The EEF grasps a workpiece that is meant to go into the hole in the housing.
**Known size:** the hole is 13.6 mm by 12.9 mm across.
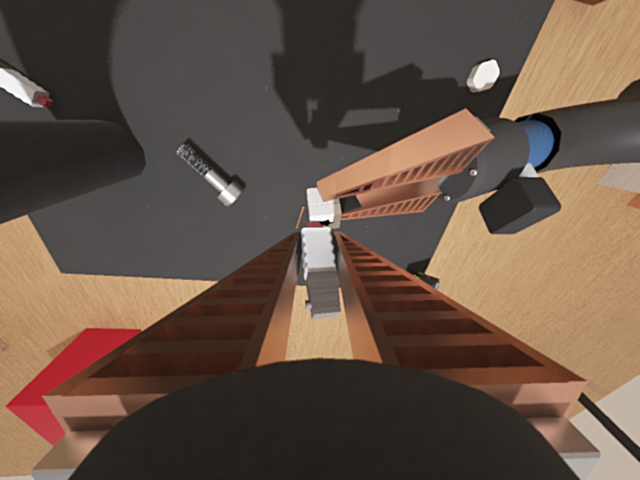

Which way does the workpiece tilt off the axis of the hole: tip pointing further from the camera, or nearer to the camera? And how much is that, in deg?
Further, 7°
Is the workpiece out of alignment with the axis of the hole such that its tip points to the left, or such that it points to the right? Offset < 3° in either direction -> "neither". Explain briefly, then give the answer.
Tip at [314, 225]
50 mm back along its center line: [322, 289]
If it were straight, that would be at [322, 292]
The difference has a component of 0.7 px to the right
At about 1.54 px/mm, that's 0.7 / 1.54 = 0.5 mm
Its tail end leans asin(0.5 / 50) = 1° that way, so its tip points to the left
So: neither
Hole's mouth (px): [325, 223]
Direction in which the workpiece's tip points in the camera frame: [-0.12, -0.85, 0.51]
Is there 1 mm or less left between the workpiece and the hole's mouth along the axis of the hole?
Yes
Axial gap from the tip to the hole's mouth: 0.9 mm
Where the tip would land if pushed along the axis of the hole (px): [314, 224]
